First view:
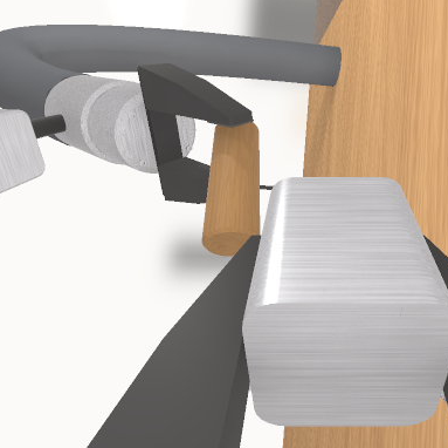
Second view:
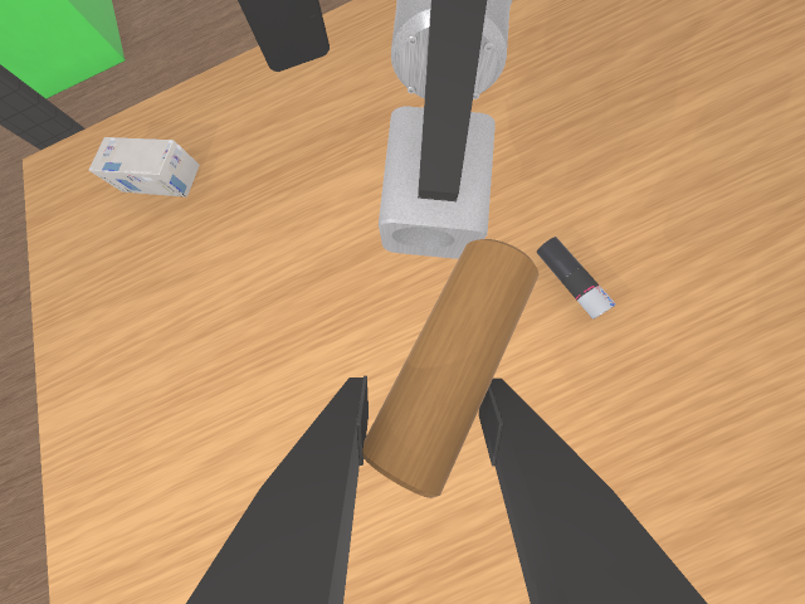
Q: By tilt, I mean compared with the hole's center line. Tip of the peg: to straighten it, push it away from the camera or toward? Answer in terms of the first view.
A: Toward

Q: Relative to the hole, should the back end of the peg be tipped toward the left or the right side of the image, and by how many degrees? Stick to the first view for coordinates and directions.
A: Toward the right side, 11 degrees

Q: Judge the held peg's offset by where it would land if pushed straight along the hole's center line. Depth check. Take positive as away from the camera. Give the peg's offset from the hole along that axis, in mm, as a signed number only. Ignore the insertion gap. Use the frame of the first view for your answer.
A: +36

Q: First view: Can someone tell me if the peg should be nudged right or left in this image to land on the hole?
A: It should be nudged right.

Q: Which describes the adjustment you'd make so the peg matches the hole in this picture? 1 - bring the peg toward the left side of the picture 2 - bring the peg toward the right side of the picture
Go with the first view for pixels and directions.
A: 2

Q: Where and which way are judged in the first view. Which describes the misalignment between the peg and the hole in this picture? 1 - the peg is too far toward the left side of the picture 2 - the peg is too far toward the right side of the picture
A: 1
